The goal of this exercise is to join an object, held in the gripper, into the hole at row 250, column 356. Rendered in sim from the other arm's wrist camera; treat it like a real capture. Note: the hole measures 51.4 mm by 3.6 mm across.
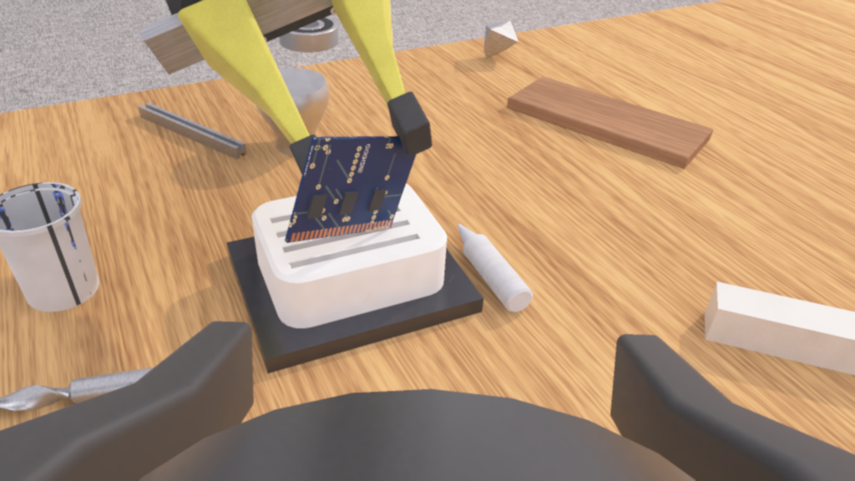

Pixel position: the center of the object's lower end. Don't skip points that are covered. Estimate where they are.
(341, 234)

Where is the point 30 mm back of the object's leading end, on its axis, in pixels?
(363, 162)

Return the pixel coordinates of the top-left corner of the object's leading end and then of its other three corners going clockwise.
(285, 241), (387, 226), (389, 228), (288, 243)

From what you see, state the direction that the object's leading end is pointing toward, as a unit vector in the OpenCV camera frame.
[-0.32, 0.84, 0.45]

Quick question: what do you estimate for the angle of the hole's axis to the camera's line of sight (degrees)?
52 deg

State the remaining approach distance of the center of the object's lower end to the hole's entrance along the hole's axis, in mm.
8.5 mm

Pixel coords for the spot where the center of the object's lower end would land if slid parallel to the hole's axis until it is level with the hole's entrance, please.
(342, 252)

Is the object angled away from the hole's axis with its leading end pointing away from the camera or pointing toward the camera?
toward

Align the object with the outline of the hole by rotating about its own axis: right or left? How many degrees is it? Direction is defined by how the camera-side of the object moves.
left, 18 deg

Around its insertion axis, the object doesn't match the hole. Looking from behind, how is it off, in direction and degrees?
Counter-clockwise by 18°

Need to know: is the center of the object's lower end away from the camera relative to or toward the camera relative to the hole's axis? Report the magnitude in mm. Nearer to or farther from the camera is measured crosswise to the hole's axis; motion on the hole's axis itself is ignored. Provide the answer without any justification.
toward, 0.9 mm

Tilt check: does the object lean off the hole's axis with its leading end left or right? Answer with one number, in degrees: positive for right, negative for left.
-17

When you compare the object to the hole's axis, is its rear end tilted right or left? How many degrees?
right, 17 deg

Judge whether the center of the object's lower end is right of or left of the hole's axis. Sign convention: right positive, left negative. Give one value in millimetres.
-5.5

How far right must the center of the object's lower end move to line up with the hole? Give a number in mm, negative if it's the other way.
5.5

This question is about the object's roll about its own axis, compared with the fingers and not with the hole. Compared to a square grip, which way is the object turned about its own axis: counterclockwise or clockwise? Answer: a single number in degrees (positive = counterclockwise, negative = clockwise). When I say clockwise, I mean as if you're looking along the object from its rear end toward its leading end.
23
